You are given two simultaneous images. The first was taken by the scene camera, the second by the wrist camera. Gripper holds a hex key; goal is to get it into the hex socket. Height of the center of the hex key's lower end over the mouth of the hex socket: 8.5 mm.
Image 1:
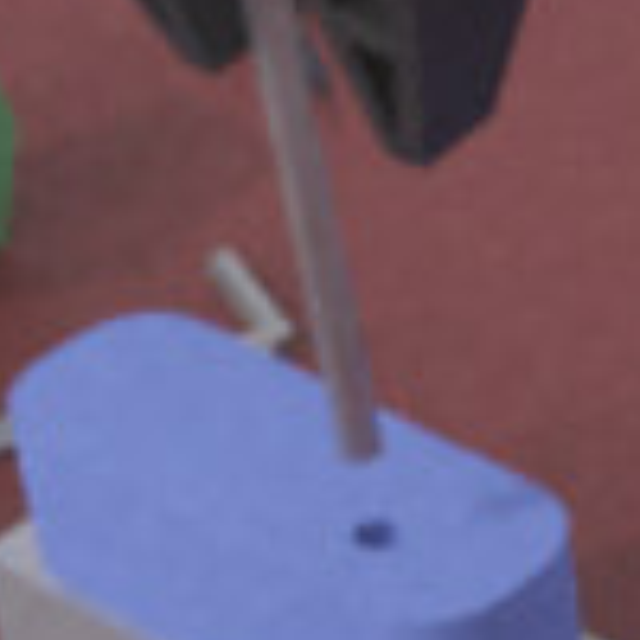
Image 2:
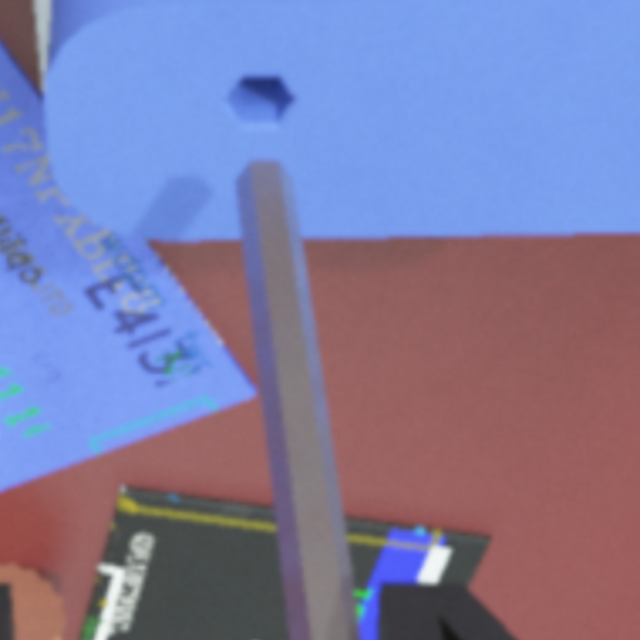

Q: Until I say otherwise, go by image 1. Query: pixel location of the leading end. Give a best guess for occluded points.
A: [362, 454]
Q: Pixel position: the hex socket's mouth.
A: [380, 531]
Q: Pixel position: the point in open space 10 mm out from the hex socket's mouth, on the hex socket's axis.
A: [365, 436]
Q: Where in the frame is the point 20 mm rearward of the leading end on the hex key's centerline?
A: [319, 252]
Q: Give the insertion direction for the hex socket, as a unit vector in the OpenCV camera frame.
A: [0.06, 0.83, 0.55]
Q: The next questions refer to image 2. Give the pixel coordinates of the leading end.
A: [263, 177]
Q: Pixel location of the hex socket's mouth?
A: [260, 102]
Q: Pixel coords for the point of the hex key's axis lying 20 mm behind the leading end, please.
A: [293, 396]
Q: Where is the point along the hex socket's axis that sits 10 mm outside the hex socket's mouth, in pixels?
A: [264, 199]
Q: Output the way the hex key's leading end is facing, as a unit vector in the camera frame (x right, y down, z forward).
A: [-0.07, -0.70, 0.71]
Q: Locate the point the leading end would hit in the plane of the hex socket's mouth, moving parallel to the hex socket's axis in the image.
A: [260, 95]
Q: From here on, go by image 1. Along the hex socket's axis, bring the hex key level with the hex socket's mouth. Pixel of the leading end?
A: [375, 535]
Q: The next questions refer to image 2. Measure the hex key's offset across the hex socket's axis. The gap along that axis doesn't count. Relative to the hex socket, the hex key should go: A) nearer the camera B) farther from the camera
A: B
